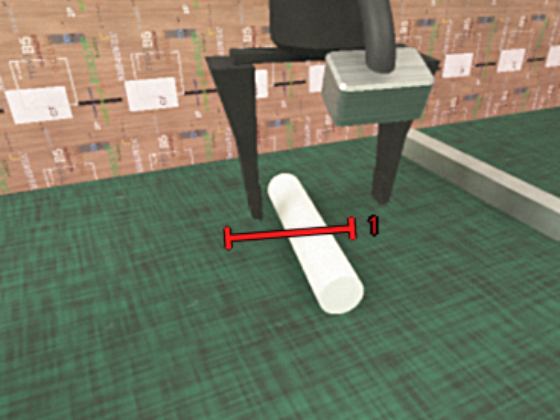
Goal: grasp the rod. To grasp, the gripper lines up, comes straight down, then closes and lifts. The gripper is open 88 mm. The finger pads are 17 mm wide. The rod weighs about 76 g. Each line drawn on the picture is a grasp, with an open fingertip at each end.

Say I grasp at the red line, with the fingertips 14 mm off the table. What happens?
It's held firmly, and lifts cleanly.
